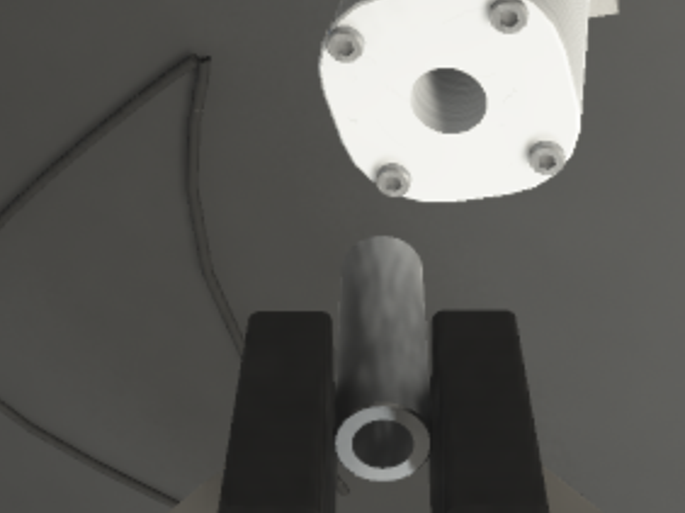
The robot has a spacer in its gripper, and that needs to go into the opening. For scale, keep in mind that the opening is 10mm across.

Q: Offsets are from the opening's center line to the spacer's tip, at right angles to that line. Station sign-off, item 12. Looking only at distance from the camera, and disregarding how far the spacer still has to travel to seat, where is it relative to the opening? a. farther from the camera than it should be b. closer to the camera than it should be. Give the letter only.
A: b
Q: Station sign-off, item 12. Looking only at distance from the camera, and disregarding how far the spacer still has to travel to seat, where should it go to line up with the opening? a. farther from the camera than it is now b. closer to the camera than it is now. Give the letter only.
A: a
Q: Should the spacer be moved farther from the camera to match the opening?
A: Yes
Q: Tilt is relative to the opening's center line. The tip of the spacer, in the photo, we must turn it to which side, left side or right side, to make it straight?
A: right
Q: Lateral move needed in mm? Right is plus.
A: 2.4 mm
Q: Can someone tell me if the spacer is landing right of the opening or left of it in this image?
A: It's landing left of it.
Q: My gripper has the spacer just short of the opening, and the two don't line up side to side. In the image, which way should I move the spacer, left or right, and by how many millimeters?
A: Right, 2.4 mm
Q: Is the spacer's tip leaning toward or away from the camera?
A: It's leaning away from the camera.
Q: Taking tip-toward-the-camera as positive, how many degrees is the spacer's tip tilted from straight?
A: -12 degrees
